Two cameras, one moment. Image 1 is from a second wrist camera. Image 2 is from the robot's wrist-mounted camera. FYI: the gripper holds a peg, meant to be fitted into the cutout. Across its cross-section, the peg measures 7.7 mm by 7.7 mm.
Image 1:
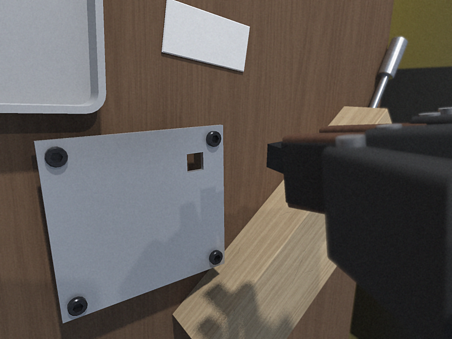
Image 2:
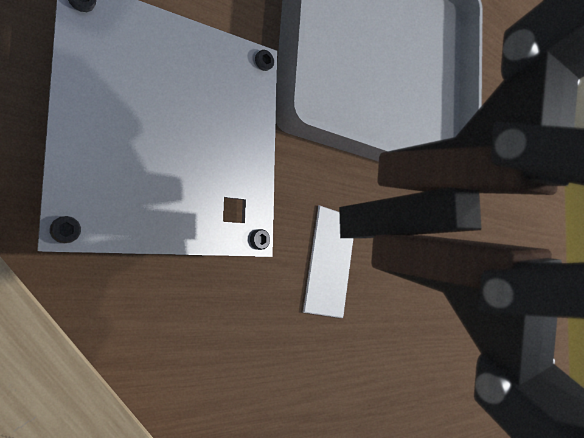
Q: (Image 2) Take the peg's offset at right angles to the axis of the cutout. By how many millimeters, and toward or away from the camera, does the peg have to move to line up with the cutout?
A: 8.8 mm toward the camera.
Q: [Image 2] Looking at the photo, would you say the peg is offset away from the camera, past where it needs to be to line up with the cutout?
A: Yes
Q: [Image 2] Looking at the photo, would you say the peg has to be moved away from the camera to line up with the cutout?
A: No
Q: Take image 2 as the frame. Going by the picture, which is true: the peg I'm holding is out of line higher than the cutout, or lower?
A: lower
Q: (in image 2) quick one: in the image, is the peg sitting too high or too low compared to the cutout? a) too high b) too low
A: b
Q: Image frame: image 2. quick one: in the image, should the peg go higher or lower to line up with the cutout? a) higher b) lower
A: a
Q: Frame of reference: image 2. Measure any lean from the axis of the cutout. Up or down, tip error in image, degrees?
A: Down 2°
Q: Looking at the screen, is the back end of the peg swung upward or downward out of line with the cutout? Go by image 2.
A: upward
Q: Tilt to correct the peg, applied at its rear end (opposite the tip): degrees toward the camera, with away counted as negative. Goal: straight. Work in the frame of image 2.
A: -4°
